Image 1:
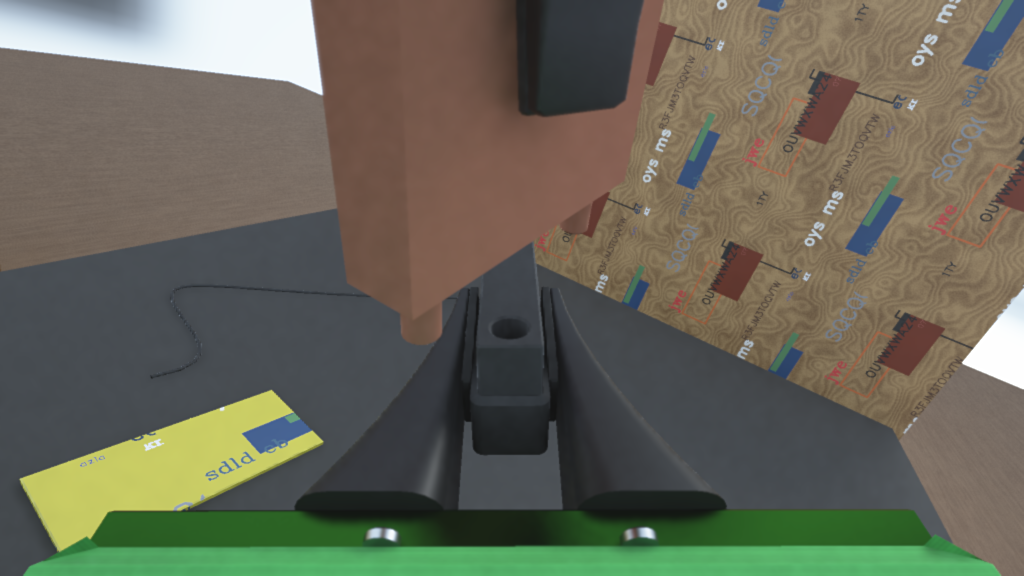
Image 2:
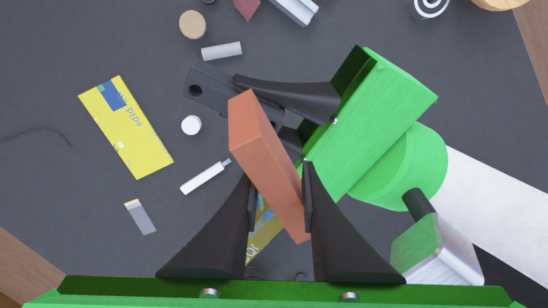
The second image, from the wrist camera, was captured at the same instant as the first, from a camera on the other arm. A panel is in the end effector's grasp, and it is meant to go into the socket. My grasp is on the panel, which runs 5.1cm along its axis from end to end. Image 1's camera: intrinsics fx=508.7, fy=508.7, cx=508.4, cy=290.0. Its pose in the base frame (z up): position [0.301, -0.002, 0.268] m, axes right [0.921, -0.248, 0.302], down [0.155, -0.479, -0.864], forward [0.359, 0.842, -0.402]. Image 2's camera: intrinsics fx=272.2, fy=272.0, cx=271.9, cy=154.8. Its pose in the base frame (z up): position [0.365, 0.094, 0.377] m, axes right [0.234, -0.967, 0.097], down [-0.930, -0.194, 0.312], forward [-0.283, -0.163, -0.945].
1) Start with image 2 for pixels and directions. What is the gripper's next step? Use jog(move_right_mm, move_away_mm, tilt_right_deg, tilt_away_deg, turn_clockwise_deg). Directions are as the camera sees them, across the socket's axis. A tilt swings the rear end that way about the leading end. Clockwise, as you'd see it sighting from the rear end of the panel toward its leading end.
jog(-18.1, -7.0, -7, 2, -36)
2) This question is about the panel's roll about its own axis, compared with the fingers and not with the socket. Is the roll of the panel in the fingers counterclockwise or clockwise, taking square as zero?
Counterclockwise
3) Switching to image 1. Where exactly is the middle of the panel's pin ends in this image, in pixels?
[510, 272]
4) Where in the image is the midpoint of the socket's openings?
[509, 270]
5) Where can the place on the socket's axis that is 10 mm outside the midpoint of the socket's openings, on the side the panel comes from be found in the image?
[509, 228]
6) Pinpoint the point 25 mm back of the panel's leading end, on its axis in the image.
[522, 133]
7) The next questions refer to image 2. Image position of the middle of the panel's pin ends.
[265, 132]
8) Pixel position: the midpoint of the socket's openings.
[234, 109]
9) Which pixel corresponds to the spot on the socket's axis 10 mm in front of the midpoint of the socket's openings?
[232, 118]
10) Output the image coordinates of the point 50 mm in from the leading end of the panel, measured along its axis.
[281, 196]
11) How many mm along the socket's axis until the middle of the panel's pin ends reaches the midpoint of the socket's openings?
9.5 mm
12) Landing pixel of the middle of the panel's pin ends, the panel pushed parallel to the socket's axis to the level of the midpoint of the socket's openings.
[265, 124]
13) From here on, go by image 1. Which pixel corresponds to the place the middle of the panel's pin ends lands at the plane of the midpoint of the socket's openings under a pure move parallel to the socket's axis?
[510, 318]
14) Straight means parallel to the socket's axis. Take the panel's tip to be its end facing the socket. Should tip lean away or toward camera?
toward
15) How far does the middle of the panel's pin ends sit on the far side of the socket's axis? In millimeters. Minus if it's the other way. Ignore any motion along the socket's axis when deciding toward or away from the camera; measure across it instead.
-19.4
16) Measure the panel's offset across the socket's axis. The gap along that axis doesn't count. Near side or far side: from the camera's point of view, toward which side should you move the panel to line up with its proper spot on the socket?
Far side
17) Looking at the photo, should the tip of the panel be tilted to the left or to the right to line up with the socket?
To the right.
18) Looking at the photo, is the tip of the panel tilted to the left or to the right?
To the left.
